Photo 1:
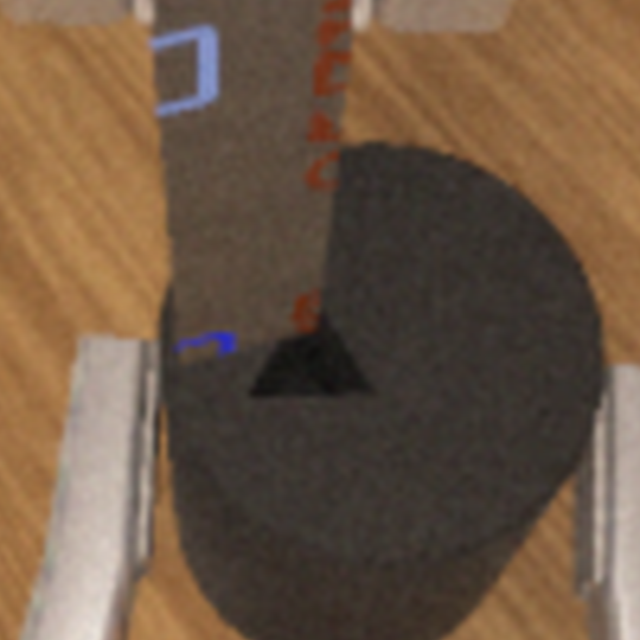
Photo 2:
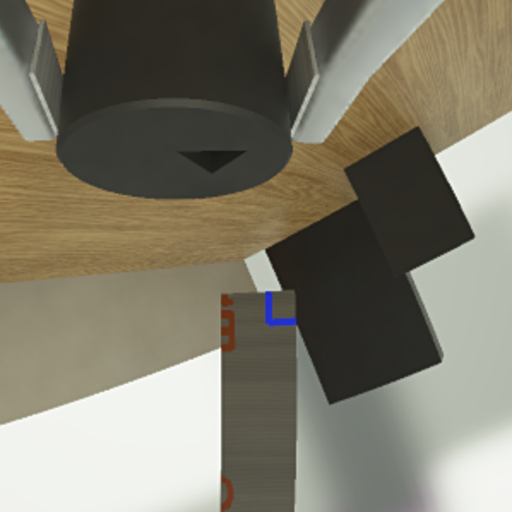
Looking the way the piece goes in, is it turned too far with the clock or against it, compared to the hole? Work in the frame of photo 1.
Against it
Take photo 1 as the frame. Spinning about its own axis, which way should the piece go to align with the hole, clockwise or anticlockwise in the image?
It should go clockwise.
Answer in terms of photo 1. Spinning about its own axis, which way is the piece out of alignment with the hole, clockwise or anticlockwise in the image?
It's out anticlockwise.
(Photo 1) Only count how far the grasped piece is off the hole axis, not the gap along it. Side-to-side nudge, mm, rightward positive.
7 mm
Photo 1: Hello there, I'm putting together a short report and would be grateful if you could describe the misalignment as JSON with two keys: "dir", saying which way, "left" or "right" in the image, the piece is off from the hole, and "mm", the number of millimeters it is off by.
{"dir": "left", "mm": 7}
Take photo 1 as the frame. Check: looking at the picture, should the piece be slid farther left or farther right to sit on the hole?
Farther right
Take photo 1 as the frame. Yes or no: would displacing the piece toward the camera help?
No
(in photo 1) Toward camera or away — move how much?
5 mm away from the camera.
